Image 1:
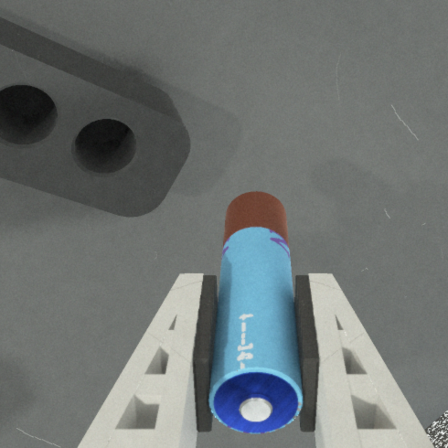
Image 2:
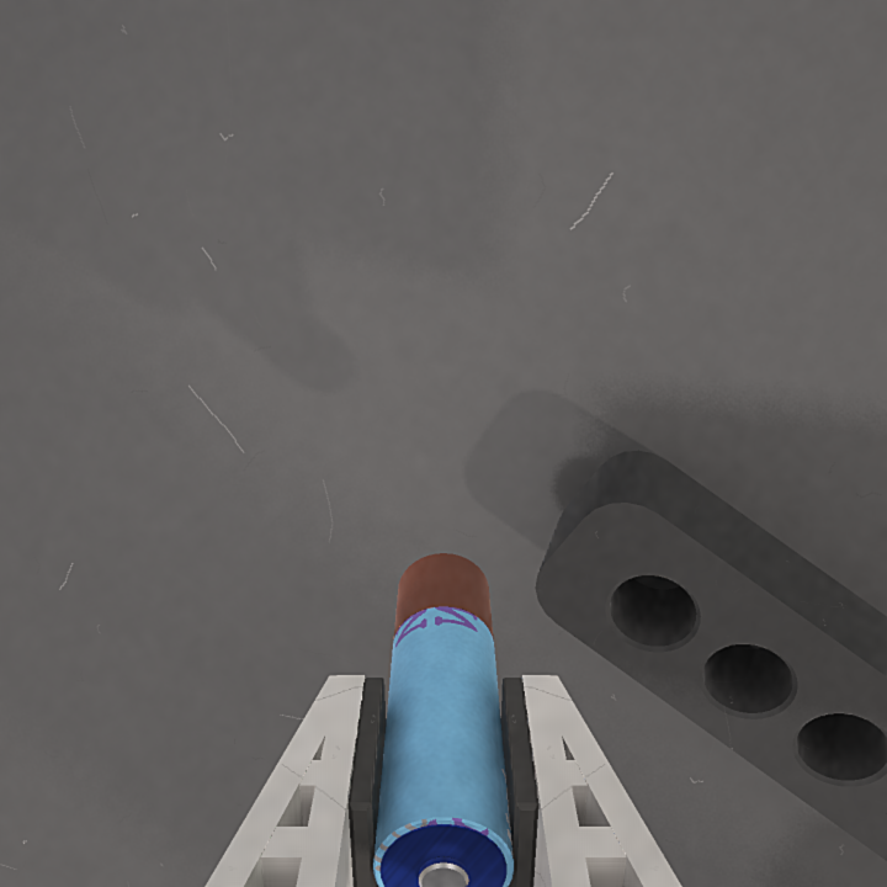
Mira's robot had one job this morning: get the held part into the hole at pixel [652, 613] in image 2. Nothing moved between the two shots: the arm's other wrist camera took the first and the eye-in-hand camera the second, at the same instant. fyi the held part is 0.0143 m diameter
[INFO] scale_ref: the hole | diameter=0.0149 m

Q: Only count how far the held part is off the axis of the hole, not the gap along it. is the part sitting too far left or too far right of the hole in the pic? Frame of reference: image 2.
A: too far left

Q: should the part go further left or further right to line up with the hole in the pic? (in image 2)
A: further right

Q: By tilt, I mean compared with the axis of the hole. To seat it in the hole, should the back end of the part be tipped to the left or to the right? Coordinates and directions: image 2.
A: left

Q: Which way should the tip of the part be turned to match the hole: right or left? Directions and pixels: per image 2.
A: Right

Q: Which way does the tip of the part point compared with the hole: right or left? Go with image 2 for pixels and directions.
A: Left

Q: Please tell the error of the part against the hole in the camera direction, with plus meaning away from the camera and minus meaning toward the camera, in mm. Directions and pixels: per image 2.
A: -5.6 mm

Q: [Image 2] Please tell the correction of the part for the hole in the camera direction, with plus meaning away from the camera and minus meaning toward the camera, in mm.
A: +5.6 mm

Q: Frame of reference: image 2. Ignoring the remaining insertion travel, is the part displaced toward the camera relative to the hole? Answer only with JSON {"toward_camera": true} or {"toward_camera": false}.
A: {"toward_camera": true}

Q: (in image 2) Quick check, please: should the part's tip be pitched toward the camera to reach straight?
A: Yes

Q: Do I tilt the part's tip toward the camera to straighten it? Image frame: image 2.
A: Yes.

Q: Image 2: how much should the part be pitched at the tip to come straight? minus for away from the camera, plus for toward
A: +4°
